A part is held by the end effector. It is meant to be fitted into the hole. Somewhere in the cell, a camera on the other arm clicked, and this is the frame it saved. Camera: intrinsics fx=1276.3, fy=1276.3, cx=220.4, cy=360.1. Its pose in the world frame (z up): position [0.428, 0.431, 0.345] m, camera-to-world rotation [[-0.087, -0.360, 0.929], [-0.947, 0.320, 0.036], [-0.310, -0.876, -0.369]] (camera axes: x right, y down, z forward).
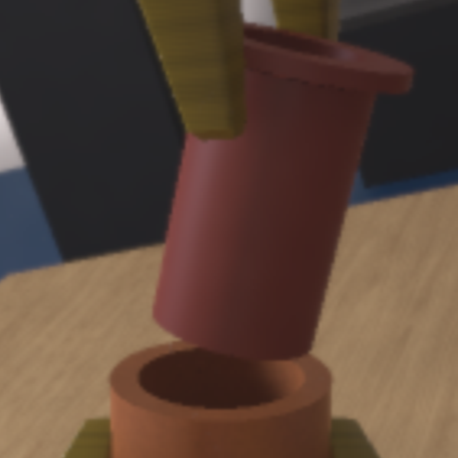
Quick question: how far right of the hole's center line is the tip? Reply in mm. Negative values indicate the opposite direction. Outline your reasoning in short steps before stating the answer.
Tip at (232, 327), hole at (220, 375)
Gap along the axis ≈ 6.1 mm
Pushed straight in, it lands at (232, 377)
Its miss has a component of 11.6 px right
Scale that way ≈ 8.6 px/mm
Offset = 11.6 / 8.6 = 1.3 mm
=> 1.3

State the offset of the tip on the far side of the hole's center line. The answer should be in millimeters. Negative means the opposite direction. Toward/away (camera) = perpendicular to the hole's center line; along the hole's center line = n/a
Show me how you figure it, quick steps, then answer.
Tip at (232, 327), hole at (220, 375)
Gap along the axis ≈ 6.1 mm
Pushed straight in, it lands at (232, 377)
Its miss has a component of 1.4 px closer to the camera
Scale that way ≈ 3.21 px/mm
Offset = 1.4 / 3.21 = 0.4 mm
=> -0.4

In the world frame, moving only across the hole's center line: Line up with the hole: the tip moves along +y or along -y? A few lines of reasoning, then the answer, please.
Move right ≈ -1.4 mm, along [-0.09, -0.95, -0.31]
Move farther from the camera ≈ 0.4 mm, along [1.00, -0.09, -0.03]
y: -1.4 × -0.95 + 0.4 × -0.09 = 1.3 mm
=> +y

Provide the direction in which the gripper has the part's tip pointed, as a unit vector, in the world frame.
[0.01, 0.50, -0.87]

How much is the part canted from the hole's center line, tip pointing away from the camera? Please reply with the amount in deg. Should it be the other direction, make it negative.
-1

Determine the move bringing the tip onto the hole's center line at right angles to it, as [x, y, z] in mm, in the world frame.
[0.6, 1.2, 0.4]

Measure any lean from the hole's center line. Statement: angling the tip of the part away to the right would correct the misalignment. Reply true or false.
true
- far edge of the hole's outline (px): (221, 346)
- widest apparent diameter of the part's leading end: 164 px
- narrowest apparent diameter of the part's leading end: 52 px
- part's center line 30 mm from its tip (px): (291, 66)
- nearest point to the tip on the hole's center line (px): (220, 326)
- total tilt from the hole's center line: 12°
